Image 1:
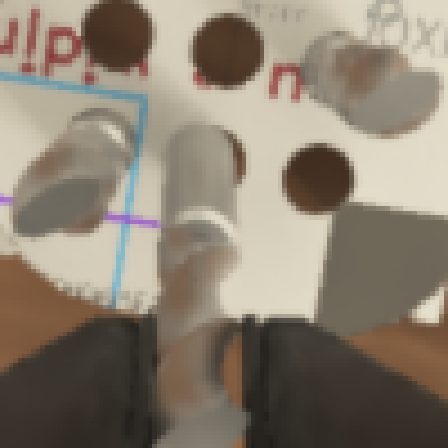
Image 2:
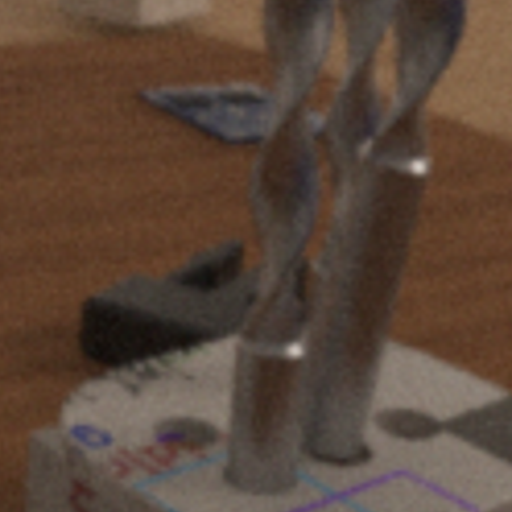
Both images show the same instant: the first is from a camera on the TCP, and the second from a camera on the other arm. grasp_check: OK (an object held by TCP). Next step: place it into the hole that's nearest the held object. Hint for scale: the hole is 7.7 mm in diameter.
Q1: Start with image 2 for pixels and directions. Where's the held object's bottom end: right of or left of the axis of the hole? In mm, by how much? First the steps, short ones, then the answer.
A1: Leading end at (325, 444), hole at (337, 449)
Gap along the axis ≈ 0.6 mm
Pushed straight in, it lands at (325, 449)
Its miss has a component of 11.8 px left
Scale that way ≈ 9.51 px/mm
Offset = 11.8 / 9.51 = 1.2 mm
=> left, 1.2 mm
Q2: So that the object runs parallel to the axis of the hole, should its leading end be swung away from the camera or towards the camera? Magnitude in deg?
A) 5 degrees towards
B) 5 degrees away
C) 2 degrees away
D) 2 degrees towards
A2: A
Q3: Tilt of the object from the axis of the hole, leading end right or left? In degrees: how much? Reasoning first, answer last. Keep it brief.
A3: Leading end at (325, 444)
30 mm back along its center line: (388, 186)
If it were straight, that would be at (349, 172)
The difference has a component of 39.3 px right
At about 9.89 px/mm, that's 39.3 / 9.89 = 4.0 mm
Its rear end leans asin(4.0 / 30) = 8° that way, so its leading end points left
=> left, 8 degrees
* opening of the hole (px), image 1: (209, 162)
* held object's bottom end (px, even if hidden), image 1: (199, 155)
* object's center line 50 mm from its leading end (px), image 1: (199, 311)
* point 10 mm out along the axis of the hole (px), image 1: (210, 172)
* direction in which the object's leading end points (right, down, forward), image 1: [0.00, -0.34, 0.94]
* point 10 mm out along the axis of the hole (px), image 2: (345, 360)
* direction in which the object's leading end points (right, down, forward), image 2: [-0.18, 0.95, 0.25]
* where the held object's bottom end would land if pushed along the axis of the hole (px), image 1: (199, 155)
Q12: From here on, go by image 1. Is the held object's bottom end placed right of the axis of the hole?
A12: no
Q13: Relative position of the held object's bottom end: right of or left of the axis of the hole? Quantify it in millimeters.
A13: left, 1.1 mm
